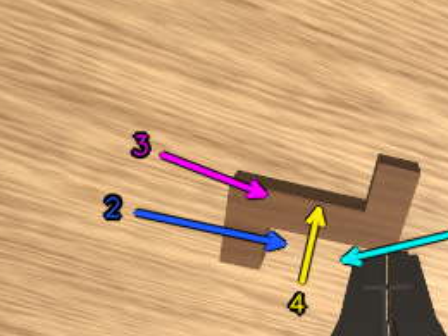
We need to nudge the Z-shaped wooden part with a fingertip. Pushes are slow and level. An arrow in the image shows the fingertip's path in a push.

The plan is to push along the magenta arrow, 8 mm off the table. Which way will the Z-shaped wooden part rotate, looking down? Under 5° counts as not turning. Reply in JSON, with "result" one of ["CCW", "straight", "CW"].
{"result": "straight"}
